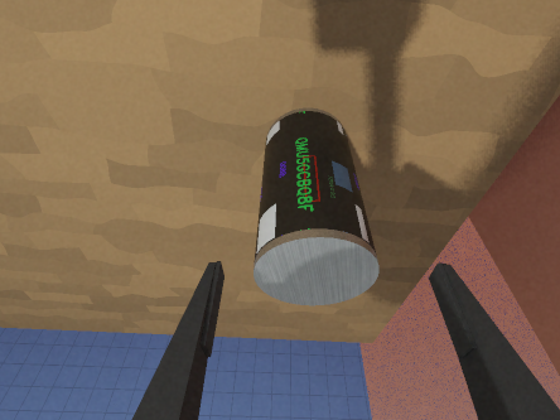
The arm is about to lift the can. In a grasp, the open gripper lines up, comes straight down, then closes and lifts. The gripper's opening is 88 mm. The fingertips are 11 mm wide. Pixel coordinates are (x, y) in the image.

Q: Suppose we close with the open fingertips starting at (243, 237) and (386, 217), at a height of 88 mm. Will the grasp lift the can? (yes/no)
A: yes
